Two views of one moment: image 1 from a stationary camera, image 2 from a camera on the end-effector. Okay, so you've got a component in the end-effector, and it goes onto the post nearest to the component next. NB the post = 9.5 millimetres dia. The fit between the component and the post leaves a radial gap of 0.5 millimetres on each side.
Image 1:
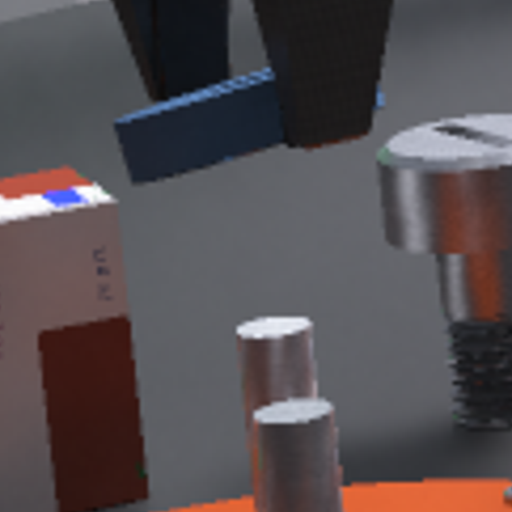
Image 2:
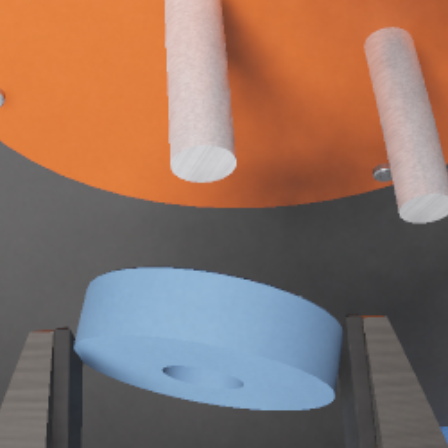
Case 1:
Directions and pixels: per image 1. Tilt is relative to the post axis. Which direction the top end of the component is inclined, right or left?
It is inclined to the left.
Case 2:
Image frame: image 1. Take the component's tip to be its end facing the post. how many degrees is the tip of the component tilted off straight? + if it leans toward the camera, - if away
+10°
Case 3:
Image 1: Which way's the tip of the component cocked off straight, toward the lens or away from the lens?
Toward
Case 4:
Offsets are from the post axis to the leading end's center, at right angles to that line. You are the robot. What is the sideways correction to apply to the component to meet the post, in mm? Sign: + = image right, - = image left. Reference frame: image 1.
-0.7 mm
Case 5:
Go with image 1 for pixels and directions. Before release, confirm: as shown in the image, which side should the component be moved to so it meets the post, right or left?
Left
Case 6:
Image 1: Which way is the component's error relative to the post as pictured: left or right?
Right
